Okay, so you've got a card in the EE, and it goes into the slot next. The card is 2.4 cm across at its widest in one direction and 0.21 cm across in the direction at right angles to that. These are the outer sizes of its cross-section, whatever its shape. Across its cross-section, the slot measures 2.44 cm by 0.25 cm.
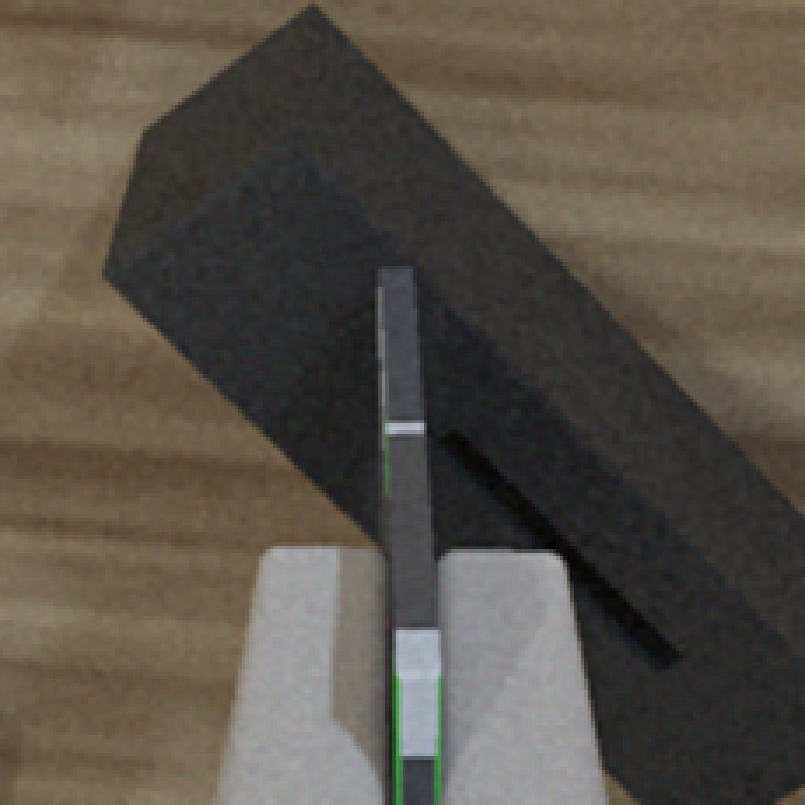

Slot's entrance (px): (558, 553)
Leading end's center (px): (395, 430)
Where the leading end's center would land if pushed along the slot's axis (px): (397, 397)

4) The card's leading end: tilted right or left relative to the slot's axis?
Left

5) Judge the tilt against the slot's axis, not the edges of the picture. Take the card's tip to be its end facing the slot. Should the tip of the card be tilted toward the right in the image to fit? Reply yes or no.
yes

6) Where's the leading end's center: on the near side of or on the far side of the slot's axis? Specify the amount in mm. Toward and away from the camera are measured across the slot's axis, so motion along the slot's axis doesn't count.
12.4 mm to the near side

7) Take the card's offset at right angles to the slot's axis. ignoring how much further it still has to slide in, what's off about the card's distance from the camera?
it's too close

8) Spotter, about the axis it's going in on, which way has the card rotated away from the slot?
Clockwise

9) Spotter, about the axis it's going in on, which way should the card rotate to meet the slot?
Counterclockwise

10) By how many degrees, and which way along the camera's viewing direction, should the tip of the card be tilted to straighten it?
4° toward the camera

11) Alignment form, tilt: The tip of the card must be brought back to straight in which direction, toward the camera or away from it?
The tip must be brought back 4° toward the camera.
